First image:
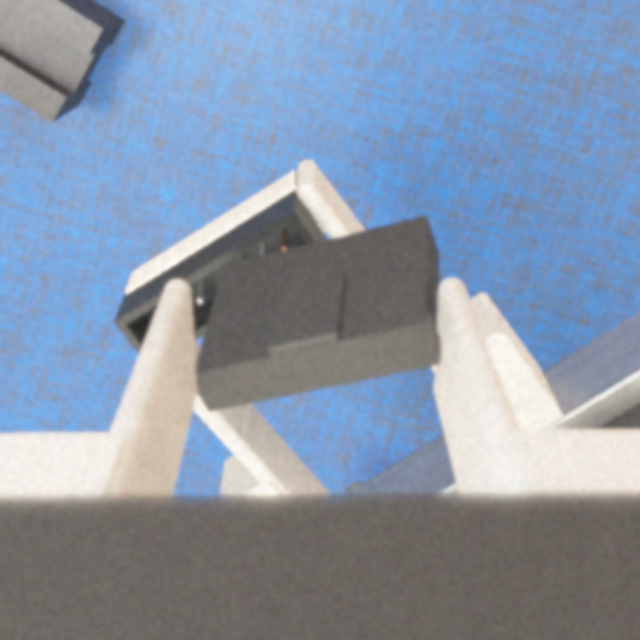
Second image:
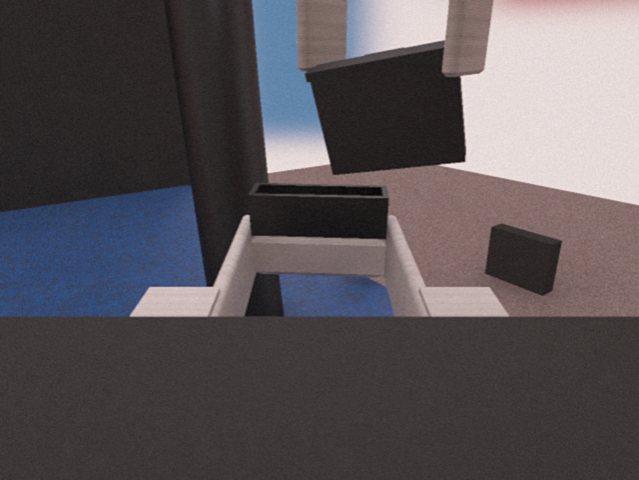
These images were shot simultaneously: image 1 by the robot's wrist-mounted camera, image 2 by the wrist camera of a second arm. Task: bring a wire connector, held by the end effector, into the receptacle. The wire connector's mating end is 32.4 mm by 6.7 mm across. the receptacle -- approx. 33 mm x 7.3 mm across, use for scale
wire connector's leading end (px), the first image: [329, 257]
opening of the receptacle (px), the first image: [219, 292]
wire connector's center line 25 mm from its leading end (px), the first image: [314, 364]
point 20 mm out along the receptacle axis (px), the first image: [211, 347]
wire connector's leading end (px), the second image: [397, 163]
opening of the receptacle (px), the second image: [319, 190]
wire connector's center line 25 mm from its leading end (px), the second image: [381, 60]
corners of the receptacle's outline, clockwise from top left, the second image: [259, 184], [381, 186], [383, 196], [254, 193]
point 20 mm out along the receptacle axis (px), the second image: [319, 112]
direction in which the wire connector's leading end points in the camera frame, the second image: [0.23, 0.82, 0.52]
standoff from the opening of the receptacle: 8.0 mm
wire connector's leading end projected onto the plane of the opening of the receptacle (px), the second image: [395, 194]
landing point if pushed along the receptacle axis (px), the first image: [328, 238]
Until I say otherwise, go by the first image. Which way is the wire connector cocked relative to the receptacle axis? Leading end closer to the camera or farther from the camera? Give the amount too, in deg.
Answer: closer, 14°
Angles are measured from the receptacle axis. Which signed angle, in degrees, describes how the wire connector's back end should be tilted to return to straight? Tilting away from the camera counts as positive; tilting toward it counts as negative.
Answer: -14°
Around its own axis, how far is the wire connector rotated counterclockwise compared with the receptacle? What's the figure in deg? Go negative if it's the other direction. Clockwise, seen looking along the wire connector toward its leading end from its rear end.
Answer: -13
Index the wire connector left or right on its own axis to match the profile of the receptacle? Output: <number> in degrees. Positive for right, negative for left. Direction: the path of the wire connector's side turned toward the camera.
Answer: -13
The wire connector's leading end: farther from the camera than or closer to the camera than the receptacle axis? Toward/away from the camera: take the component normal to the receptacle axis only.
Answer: closer
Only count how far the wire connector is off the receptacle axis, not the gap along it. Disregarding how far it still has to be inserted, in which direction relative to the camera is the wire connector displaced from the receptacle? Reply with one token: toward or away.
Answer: toward
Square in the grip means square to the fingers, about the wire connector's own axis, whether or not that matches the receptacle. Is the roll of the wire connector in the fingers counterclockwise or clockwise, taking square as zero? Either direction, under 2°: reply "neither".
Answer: counterclockwise
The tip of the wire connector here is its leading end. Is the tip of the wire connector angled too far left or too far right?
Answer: Too far right
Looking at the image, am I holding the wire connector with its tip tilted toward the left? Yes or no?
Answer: No
